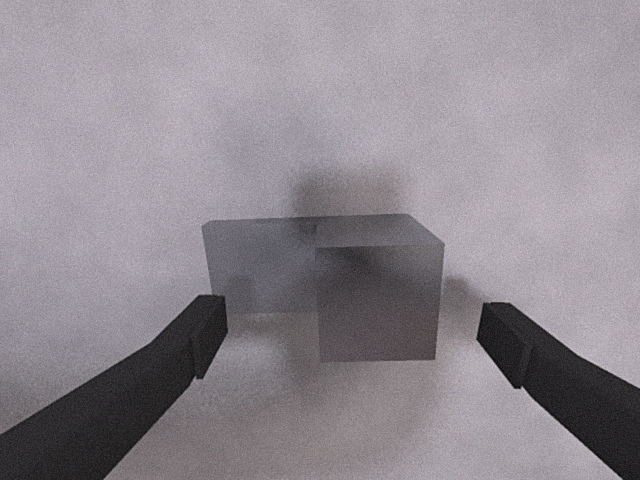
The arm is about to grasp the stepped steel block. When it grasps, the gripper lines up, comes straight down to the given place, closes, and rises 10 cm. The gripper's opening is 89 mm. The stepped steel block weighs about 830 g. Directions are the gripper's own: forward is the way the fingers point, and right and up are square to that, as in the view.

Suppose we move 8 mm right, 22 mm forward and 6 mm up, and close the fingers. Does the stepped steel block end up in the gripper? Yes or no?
Yes

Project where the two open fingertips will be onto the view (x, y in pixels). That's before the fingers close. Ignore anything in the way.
(262, 274) and (476, 279)

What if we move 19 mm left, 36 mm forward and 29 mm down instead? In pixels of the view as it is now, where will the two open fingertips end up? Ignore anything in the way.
(216, 326) and (395, 331)

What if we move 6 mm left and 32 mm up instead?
(200, 225) and (476, 231)

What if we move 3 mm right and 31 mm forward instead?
(255, 278) and (452, 282)

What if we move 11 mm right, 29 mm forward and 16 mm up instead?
(271, 245) and (479, 250)

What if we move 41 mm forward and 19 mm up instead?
(251, 232) and (443, 236)

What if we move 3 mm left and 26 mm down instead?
(224, 374) and (459, 381)
